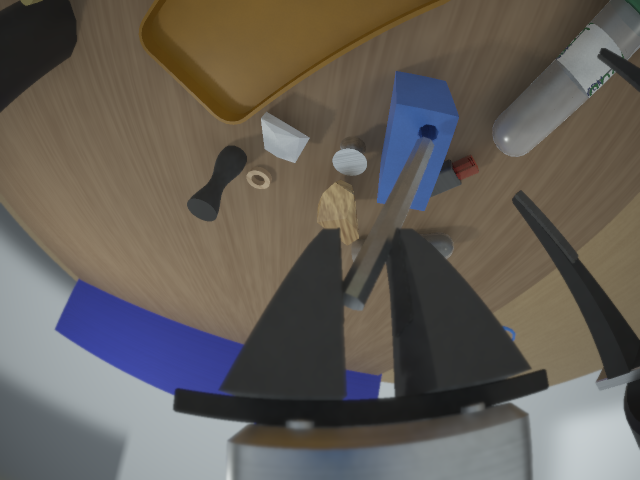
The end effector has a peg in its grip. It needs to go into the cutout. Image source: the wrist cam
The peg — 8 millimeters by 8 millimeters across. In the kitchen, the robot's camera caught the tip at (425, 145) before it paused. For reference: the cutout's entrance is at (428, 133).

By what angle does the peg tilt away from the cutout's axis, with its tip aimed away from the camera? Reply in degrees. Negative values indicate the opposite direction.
6

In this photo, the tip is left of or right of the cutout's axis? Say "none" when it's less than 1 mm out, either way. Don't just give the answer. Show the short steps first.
Tip at (425, 145), cutout at (428, 133)
Gap along the axis ≈ 9.0 mm
Pushed straight in, it lands at (423, 134)
Its miss has a component of 4.7 px left
Scale that way ≈ 2.1 px/mm
Offset = 4.7 / 2.1 = 2.2 mm
Answer: left

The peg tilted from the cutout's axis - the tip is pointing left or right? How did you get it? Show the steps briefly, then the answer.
Tip at (425, 145)
50 mm back along its center line: (390, 220)
If it were straight, that would be at (431, 233)
The difference has a component of 39.6 px left
At about 3.03 px/mm, that's 39.6 / 3.03 = 13.1 mm
Its tail end leans asin(13.1 / 50) = 15° that way, so its tip points right
Answer: right
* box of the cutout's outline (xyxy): [418, 124, 438, 142]
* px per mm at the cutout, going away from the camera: 1.8
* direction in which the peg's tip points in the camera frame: [0.47, -0.71, 0.52]
